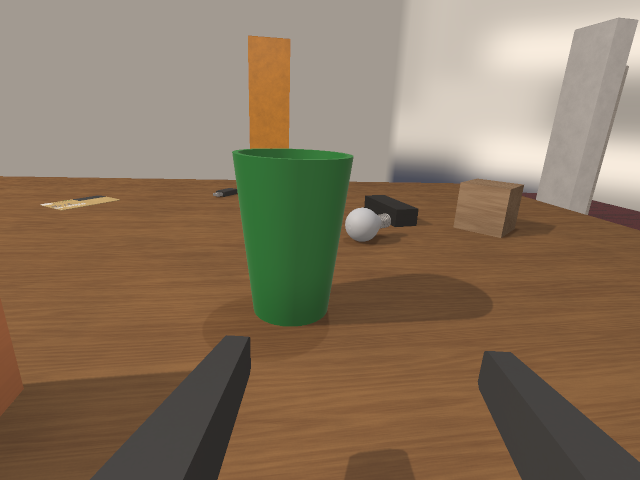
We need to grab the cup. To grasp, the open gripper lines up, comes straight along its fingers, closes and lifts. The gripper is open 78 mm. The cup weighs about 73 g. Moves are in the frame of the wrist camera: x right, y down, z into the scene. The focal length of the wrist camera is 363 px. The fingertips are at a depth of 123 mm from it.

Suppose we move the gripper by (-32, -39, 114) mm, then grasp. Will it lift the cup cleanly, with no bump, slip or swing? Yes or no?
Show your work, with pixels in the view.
Open fingertips: (235, 239) and (354, 245)
Their height above the table: 53 mm
Way in: clear.
The fingers overlap it by 22 mm from their tips.
Width at the pads: 60 mm
Once gripped, the pads press on it about 20° from head-on.
Weight: about 73 g
Center of mass: (292, 238)
The pads can hold that.
Answer: Yes

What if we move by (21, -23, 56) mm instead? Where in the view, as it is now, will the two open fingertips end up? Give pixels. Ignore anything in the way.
(314, 270) and (472, 279)

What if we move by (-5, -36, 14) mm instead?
(245, 247) and (451, 258)

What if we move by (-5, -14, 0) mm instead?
(235, 312) and (465, 325)
